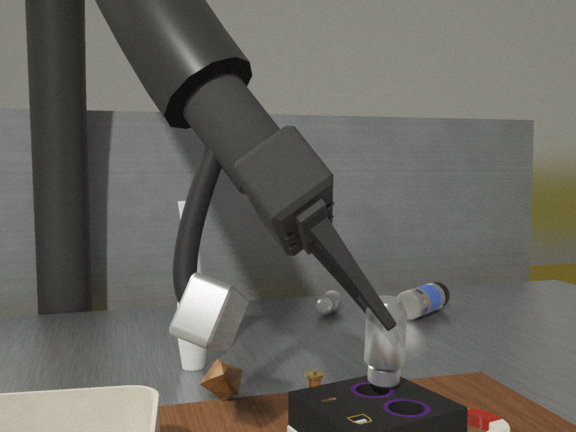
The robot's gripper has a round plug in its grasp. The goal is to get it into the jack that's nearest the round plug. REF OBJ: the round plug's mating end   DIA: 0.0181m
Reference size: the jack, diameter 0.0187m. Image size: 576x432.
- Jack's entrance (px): [372, 389]
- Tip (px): [383, 383]
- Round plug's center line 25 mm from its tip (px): [385, 342]
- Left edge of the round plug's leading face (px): [372, 383]
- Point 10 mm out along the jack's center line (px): [372, 372]
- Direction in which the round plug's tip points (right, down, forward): [-0.01, 0.98, 0.19]
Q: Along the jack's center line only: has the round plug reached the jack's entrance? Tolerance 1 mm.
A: Yes
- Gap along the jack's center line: 0.9 mm
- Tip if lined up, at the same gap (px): [372, 388]
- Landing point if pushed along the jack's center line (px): [383, 385]
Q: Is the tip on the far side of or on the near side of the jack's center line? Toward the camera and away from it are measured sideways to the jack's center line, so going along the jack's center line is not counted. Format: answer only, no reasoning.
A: Far side
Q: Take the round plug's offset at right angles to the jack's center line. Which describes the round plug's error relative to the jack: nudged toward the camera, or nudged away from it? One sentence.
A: It's nudged away from the camera.
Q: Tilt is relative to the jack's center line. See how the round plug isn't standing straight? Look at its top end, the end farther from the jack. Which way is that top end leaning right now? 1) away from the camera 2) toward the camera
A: 2
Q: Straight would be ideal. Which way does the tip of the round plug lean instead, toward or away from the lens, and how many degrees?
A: Away from the lens, 7°
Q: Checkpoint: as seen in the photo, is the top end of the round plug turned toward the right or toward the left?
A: right
